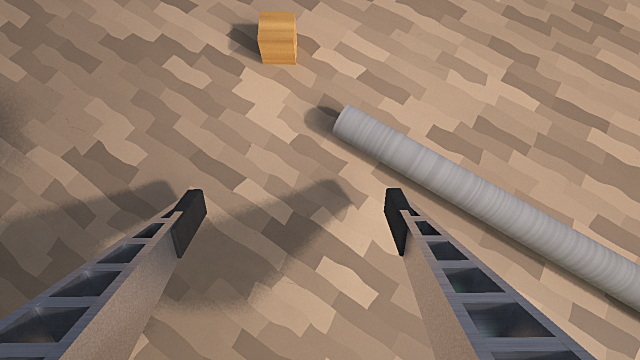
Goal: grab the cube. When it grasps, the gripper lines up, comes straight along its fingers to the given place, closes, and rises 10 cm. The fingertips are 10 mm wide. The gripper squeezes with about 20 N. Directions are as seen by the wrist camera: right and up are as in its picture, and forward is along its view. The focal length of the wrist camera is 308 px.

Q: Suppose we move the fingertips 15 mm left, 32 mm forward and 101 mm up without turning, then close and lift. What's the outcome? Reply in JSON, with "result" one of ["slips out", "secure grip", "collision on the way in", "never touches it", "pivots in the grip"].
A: {"result": "secure grip"}

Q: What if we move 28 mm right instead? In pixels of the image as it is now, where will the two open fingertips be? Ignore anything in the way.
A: [266, 201] and [445, 200]

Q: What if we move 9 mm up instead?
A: [205, 181] and [384, 180]

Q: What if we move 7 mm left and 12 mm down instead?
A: [189, 227] and [368, 226]
